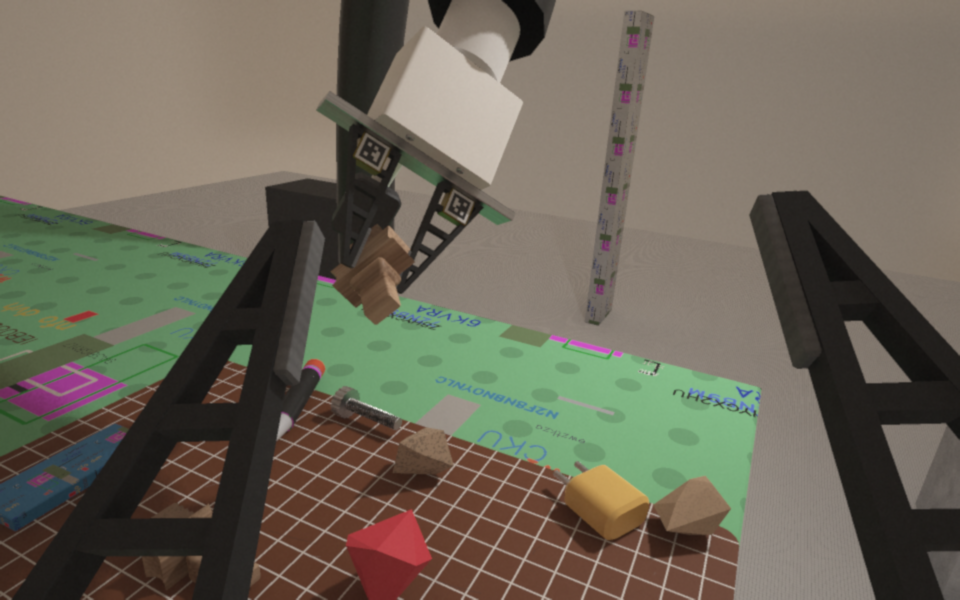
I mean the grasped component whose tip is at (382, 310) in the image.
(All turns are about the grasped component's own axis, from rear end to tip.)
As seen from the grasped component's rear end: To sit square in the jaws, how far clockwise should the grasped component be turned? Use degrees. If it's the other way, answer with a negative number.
+18.2
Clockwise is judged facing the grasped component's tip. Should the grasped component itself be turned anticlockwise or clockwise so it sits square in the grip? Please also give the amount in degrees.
18.2 degrees anticlockwise
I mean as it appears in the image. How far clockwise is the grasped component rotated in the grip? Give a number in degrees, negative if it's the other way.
+18.2
